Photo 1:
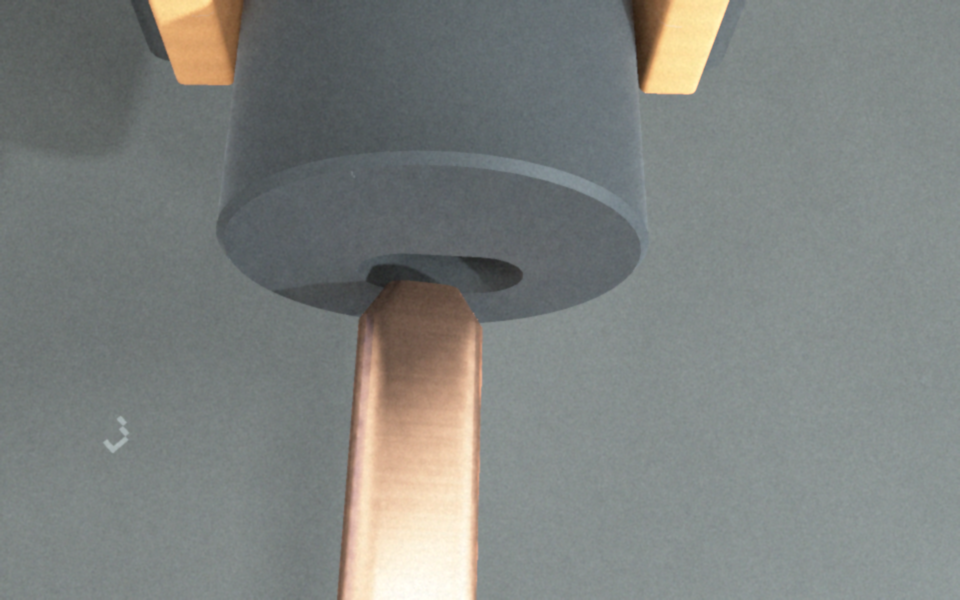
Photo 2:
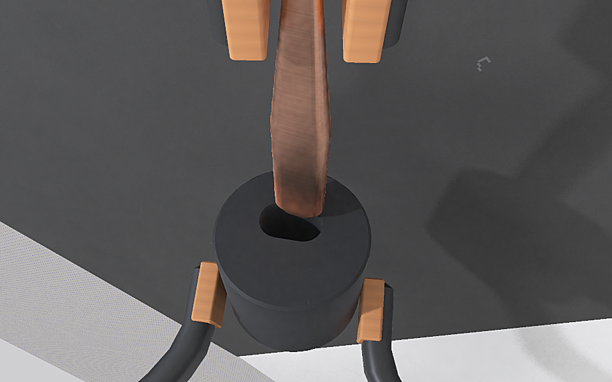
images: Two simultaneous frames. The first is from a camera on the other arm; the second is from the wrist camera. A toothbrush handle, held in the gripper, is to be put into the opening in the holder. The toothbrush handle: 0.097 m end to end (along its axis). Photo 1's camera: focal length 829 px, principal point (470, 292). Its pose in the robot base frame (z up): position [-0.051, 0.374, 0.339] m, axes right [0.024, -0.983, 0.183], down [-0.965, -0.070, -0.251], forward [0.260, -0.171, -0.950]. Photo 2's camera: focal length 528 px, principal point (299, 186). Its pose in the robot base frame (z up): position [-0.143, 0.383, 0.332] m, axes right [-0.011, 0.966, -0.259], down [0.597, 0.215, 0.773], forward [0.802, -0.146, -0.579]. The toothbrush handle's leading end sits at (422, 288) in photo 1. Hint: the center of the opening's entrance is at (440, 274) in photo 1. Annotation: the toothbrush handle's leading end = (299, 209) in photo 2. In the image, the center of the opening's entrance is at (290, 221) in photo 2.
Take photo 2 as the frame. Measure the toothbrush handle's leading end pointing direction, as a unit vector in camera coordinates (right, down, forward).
[-0.01, 0.52, 0.85]

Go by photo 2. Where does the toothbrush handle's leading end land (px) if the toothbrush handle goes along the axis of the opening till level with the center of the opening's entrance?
(299, 210)

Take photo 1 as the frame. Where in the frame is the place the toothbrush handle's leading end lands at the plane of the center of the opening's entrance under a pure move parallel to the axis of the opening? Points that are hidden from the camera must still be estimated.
(423, 286)

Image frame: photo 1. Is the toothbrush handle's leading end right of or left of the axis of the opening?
left

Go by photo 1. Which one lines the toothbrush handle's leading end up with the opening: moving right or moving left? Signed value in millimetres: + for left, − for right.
-1.8

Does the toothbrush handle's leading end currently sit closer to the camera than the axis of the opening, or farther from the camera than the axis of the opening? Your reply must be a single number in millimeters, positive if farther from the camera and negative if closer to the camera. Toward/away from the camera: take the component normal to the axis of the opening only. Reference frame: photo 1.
3.7

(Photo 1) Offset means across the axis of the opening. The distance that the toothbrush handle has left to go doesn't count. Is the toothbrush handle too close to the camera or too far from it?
Too far

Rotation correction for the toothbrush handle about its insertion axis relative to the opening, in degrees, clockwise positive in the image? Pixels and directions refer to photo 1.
-8

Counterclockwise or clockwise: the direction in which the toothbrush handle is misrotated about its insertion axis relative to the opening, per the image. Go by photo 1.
clockwise

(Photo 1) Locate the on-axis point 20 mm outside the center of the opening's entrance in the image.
(436, 476)

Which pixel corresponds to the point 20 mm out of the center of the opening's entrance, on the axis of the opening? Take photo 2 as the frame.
(288, 180)

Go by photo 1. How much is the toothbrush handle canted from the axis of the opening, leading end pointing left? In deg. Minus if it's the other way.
-1

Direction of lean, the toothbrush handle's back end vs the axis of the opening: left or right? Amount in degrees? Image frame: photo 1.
left, 1 degree

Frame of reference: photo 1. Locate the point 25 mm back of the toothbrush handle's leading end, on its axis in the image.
(410, 537)

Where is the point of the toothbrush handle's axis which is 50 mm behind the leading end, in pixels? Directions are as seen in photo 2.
(301, 77)
